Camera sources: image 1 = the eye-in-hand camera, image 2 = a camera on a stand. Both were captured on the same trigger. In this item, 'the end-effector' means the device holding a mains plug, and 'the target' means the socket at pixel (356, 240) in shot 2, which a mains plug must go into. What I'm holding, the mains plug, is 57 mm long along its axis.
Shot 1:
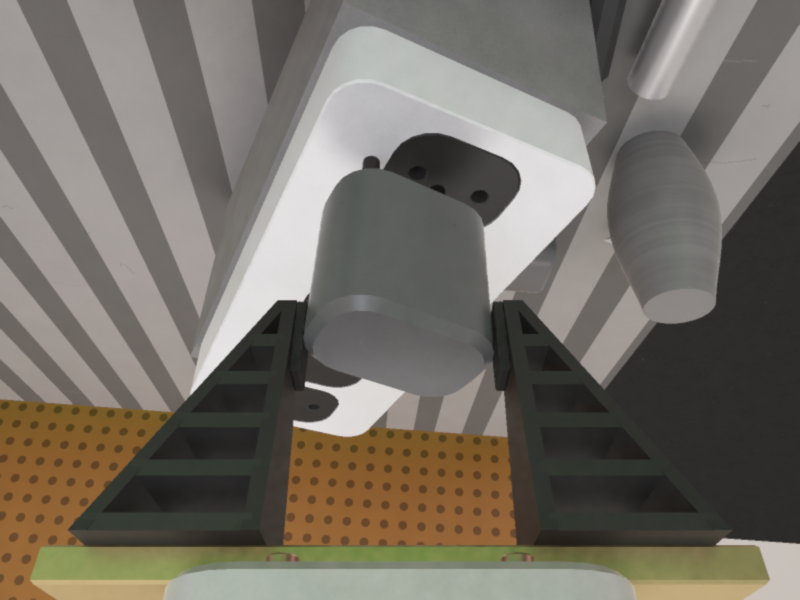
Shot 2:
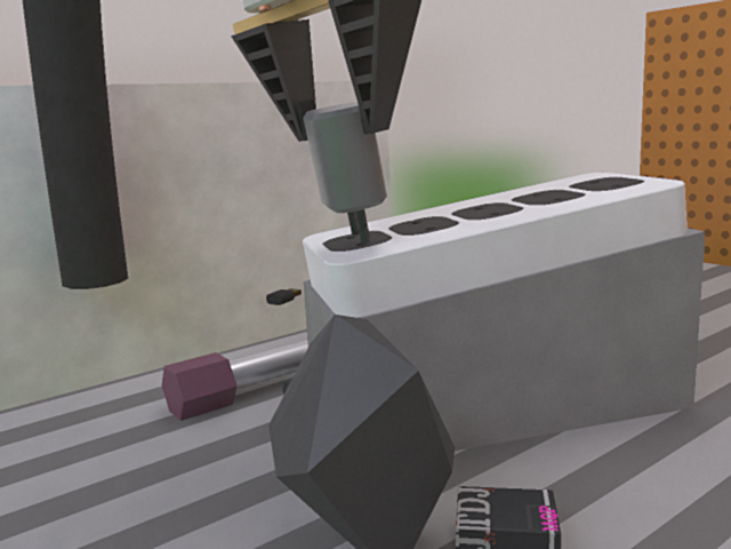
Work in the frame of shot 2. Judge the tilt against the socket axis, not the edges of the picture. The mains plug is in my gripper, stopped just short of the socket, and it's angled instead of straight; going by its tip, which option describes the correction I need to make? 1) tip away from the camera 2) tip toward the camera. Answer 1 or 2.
2

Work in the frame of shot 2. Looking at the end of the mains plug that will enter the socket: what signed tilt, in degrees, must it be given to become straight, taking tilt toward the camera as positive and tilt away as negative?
3°

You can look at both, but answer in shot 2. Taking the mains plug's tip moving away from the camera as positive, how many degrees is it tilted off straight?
3°

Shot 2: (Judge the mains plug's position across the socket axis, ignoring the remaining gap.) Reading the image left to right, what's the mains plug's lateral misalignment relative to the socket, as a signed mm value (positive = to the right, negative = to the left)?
+2.2 mm

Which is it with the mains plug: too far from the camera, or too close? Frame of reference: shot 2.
Too close to the camera, 13.3 mm.

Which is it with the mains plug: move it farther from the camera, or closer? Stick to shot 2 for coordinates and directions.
Move it farther from the camera, 13.3 mm.

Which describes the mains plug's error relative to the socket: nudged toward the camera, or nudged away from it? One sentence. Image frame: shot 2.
It's nudged toward the camera.
